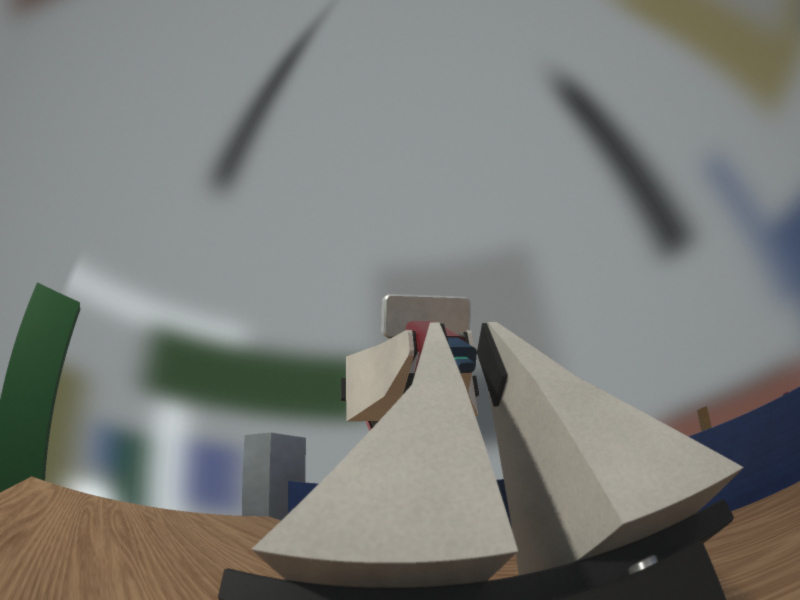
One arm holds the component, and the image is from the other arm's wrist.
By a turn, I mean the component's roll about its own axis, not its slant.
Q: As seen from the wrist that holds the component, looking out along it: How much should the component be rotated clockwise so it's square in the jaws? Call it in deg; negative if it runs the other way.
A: 0
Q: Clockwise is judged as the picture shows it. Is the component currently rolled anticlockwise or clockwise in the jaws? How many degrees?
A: 0 deg
